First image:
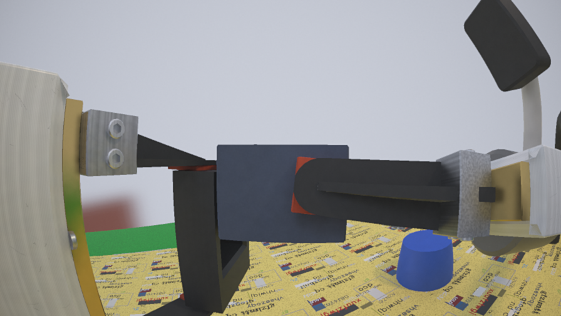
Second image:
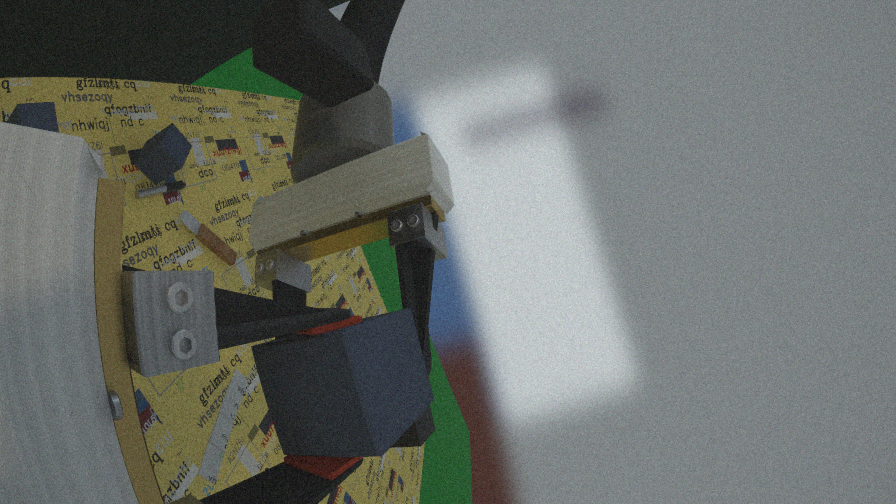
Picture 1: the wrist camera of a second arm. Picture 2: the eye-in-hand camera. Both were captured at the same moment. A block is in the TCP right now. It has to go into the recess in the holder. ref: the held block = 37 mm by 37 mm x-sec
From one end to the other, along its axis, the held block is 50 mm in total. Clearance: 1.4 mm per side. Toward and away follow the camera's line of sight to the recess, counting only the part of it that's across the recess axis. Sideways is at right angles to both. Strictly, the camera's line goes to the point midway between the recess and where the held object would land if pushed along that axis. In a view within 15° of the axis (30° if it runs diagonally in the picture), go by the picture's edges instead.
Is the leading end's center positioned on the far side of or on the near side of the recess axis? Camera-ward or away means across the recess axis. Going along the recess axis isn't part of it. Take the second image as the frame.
near side
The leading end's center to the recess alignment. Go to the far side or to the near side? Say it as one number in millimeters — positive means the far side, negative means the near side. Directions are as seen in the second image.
21.6
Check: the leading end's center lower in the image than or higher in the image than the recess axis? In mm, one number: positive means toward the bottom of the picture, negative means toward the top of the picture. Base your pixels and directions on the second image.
-4.6
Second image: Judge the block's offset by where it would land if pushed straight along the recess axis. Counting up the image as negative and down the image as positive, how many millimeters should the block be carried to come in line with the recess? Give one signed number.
+4.6 mm
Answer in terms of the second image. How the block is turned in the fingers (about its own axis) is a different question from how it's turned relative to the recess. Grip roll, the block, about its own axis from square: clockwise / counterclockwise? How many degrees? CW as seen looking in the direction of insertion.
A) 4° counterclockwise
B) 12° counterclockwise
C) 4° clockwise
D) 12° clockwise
B
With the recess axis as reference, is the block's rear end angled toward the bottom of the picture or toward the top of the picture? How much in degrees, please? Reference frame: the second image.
down, 3°
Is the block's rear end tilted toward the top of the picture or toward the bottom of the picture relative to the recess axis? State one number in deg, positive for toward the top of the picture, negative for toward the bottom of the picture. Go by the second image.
-3
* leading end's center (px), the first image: x=229, y=186
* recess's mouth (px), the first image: x=234, y=222
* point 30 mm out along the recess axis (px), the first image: x=293, y=225
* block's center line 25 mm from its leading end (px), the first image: x=284, y=188
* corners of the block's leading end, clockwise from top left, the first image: x=216, y=146, x=238, y=149, x=239, y=214, x=218, y=236
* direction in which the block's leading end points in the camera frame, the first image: [-1.00, -0.01, 0.07]
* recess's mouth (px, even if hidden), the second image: x=348, y=388
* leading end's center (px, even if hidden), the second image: x=381, y=360
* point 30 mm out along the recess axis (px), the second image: x=306, y=408
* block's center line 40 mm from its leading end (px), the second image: x=326, y=391
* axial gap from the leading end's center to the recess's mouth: 1.0 mm
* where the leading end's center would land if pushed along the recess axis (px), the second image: x=382, y=360
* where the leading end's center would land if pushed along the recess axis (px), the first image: x=227, y=186
